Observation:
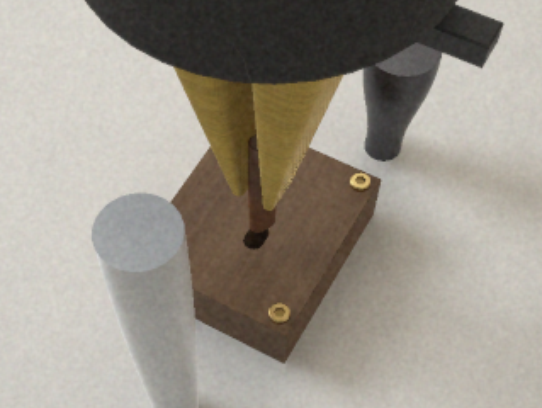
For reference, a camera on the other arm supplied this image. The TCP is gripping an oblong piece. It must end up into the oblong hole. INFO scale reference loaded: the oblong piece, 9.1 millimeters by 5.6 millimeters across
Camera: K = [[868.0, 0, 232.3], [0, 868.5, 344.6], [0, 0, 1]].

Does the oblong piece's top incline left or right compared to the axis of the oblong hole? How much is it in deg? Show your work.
Tip at [262, 223]
10 mm back along its center line: [262, 205]
If it were straight, that would be at [262, 205]
The difference has a component of 0.0 px right
At about 3.24 px/mm, that's 0.0 / 3.24 = 0.0 mm
Its top leans asin(0.0 / 10) = 0° that way
Final answer: 0°
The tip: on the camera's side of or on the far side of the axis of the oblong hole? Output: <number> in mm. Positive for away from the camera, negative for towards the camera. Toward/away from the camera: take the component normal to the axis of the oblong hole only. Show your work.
Tip at [262, 223], oblong hole at [256, 236]
Gap along the axis ≈ 9.0 mm
Pushed straight in, it lands at [261, 238]
Its miss has a component of 2.2 px towards the camera
Scale that way ≈ 2.6 px/mm
Offset = 2.2 / 2.6 = 0.8 mm
Final answer: -0.8
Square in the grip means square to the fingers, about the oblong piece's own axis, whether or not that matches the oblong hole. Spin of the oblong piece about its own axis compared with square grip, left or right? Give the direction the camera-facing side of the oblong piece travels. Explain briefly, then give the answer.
Across its tip, its midline runs from [251, 229] to [272, 217]
Square in the fingers, that would run from [255, 232] to [267, 214]
So it's rolled about 27° left
Final answer: Left
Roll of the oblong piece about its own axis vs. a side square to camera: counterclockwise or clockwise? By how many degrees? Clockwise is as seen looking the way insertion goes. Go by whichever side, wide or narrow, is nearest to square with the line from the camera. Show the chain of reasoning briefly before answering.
Across its tip, its midline runs from [251, 229] to [272, 217]
Square to the camera, that would run from [249, 223] to [274, 223]
So it's rolled about 34° counterclockwise
Final answer: Counterclockwise, 34°
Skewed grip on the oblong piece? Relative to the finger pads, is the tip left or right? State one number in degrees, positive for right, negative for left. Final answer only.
0
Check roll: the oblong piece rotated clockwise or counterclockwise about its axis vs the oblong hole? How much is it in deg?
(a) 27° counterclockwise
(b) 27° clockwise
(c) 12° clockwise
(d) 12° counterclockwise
b
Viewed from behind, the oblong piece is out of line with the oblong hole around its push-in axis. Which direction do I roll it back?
Counterclockwise
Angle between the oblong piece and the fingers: 1°
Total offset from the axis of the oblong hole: 2.0 mm
